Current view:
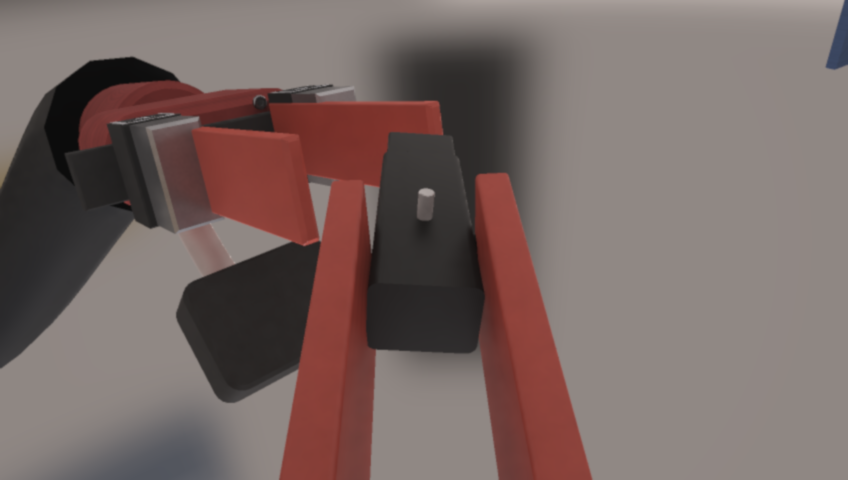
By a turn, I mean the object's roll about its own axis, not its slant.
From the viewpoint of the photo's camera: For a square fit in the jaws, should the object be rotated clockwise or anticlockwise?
anticlockwise
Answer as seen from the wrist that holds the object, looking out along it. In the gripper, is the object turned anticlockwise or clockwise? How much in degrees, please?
7° clockwise
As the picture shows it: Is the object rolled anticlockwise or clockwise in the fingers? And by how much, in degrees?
7° clockwise
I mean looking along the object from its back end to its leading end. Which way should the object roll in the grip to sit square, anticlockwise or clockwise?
anticlockwise
